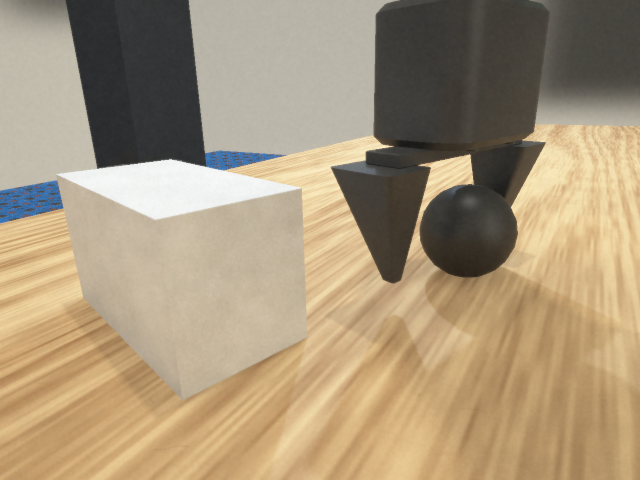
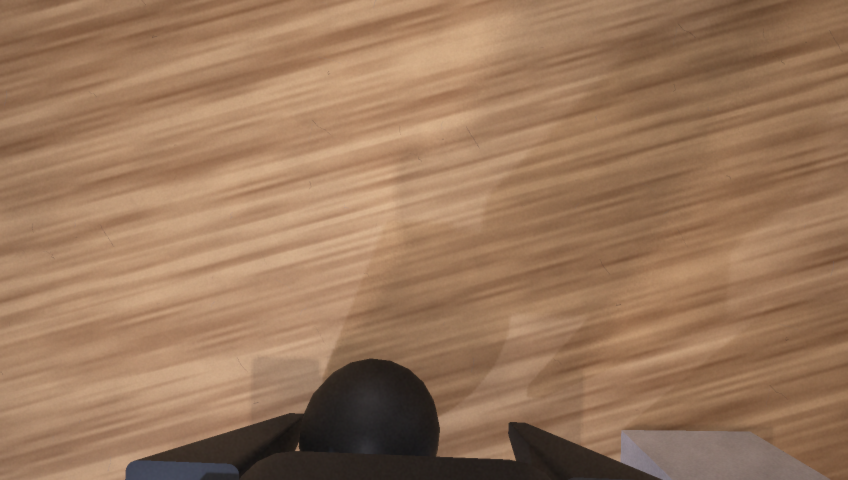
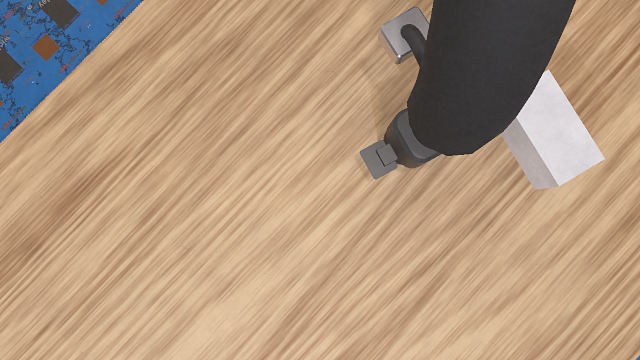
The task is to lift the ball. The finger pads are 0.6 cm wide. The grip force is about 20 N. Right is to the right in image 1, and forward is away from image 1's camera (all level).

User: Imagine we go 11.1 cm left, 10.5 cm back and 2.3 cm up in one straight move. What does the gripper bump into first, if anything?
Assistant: The ball
